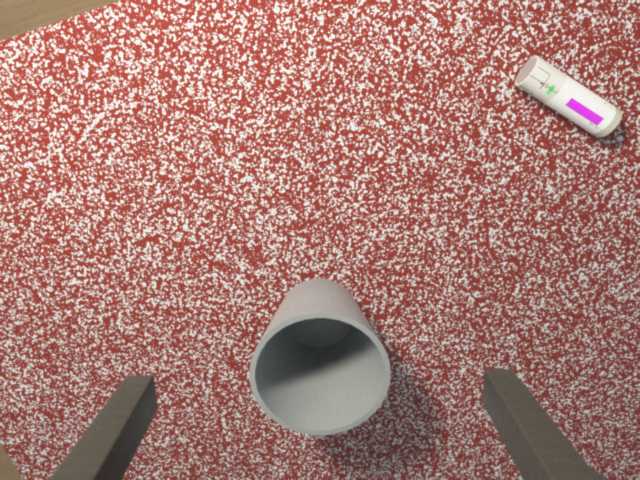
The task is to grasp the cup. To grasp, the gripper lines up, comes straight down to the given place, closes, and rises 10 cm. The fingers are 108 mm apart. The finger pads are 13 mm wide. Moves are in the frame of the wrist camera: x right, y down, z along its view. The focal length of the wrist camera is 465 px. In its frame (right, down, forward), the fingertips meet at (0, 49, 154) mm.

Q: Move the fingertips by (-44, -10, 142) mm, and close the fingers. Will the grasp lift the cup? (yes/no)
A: no

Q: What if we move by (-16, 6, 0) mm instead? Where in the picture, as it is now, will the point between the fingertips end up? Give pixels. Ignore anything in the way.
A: (270, 408)

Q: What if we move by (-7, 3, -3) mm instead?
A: (299, 402)
